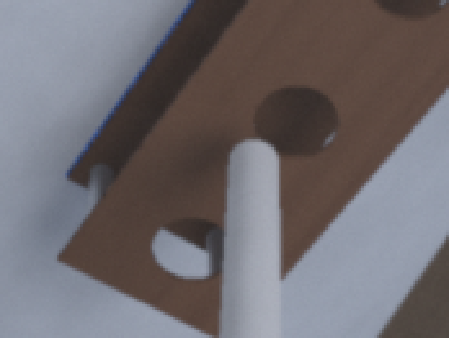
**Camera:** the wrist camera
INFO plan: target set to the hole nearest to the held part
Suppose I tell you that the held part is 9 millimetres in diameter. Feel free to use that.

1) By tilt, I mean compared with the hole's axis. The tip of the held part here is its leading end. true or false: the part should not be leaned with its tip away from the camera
true

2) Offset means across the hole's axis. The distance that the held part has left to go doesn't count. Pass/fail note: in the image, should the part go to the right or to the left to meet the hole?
To the right

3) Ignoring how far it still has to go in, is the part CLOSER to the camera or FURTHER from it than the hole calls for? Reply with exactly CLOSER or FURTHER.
CLOSER
